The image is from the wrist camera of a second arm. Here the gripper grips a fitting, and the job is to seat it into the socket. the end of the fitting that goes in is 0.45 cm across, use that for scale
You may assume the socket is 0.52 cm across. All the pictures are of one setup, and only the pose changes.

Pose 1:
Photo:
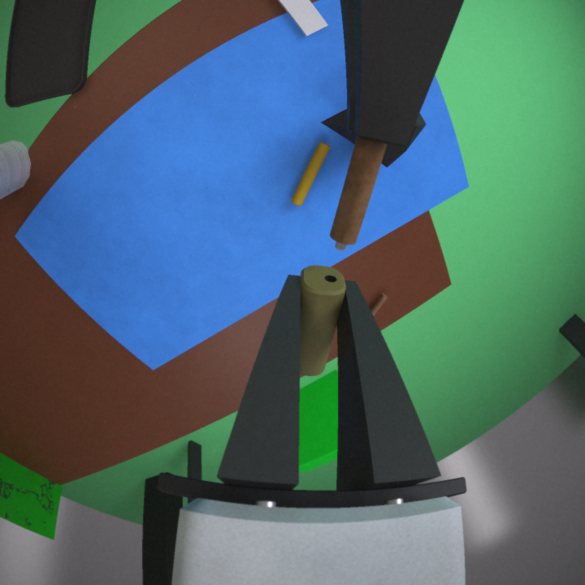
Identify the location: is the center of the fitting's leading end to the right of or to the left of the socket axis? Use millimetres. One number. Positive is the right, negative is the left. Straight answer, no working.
+1.2

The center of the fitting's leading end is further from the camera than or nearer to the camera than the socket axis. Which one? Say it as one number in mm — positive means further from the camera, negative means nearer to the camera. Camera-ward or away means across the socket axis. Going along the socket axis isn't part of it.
+6.8
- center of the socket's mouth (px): [330, 278]
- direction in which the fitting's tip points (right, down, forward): [-0.19, 0.79, 0.58]

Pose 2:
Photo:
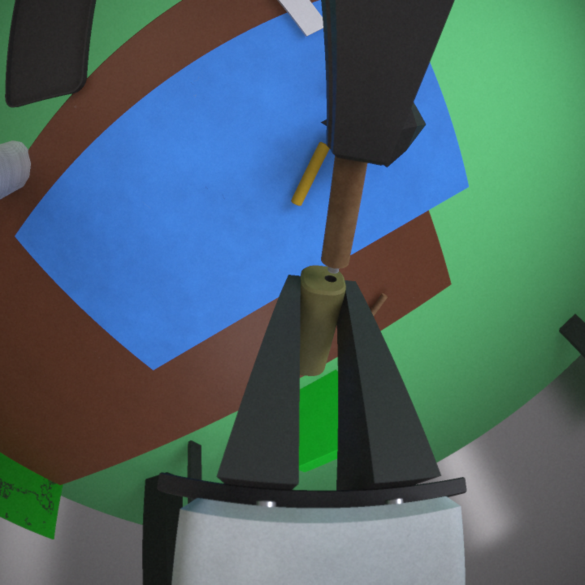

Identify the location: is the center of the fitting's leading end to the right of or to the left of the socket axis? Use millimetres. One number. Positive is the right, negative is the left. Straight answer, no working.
+0.3

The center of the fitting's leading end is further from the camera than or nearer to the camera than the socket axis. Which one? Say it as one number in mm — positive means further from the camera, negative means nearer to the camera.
-1.4
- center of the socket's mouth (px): [330, 278]
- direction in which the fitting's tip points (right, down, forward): [-0.07, 0.78, 0.62]

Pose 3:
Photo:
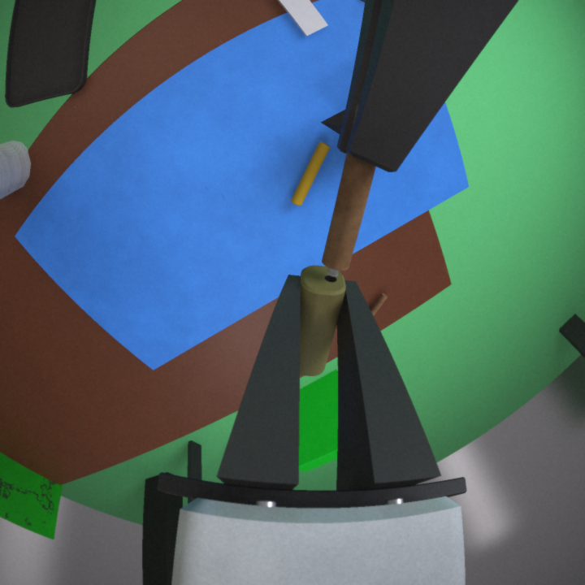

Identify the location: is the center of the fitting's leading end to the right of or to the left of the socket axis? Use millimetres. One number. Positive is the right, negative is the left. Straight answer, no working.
+0.4

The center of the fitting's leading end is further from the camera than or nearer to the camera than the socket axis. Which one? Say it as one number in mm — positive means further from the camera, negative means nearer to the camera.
-1.4
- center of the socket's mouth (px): [330, 278]
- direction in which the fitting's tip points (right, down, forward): [-0.17, 0.84, 0.52]

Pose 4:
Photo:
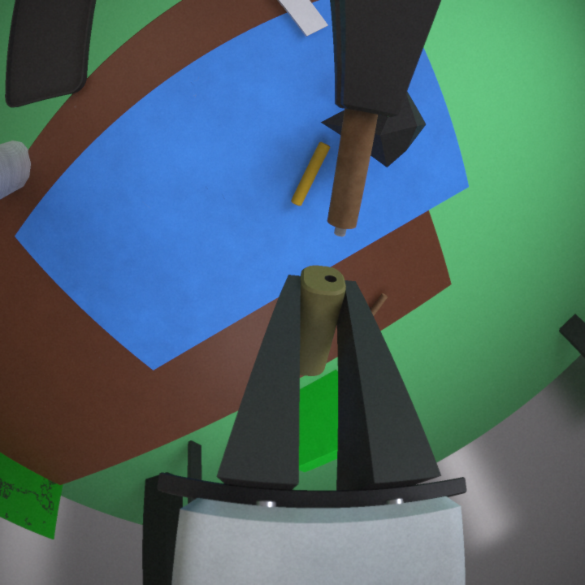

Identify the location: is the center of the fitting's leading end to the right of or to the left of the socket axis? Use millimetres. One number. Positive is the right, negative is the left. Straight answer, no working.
0.0

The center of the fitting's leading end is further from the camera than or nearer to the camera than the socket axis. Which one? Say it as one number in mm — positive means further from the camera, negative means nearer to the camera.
0.0
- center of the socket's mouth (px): [330, 278]
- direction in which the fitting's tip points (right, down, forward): [-0.10, 0.80, 0.59]

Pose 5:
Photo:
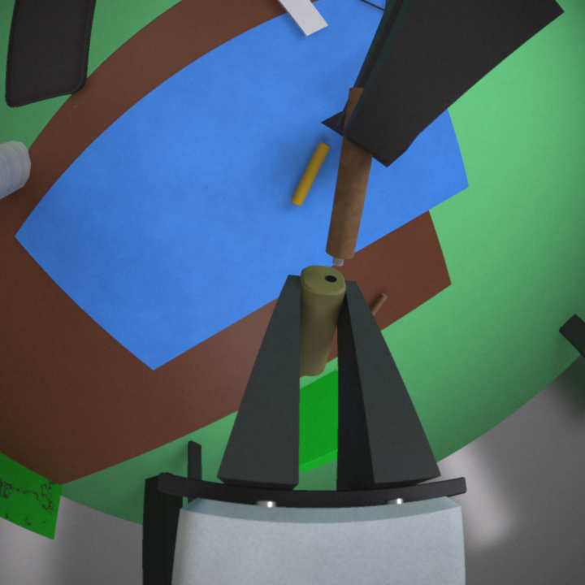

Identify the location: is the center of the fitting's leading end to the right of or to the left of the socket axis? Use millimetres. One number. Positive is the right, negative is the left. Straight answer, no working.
+1.5

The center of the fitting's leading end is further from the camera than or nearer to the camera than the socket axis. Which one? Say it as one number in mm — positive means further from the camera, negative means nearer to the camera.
-1.8
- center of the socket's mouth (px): [330, 278]
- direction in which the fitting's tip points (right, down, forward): [-0.10, 0.85, 0.52]
